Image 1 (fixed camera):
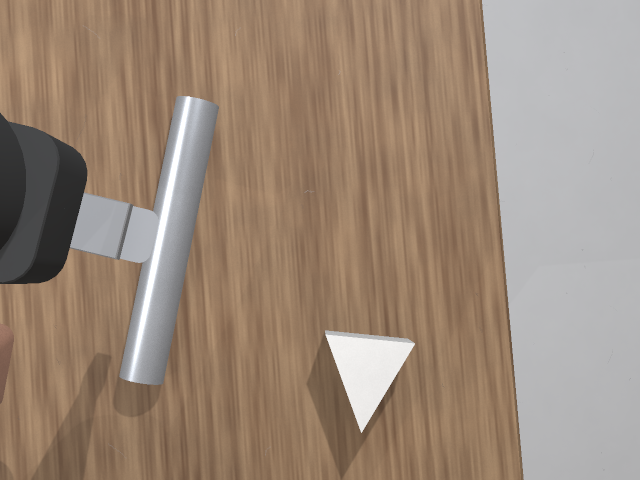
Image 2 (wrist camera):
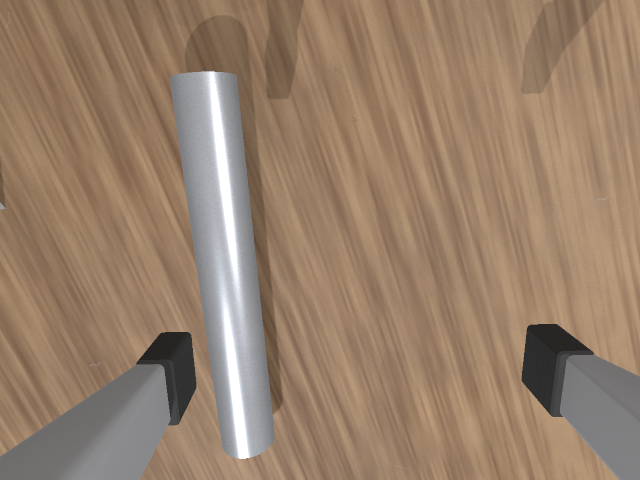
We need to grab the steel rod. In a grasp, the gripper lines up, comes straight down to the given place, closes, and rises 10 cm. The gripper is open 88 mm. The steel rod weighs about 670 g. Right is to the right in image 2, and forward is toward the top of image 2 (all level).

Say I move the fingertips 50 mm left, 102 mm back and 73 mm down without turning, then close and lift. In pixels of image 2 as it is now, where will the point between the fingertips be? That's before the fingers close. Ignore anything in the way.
(240, 466)

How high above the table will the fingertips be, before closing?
13 mm

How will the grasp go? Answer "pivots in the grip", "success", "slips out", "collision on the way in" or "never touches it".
never touches it
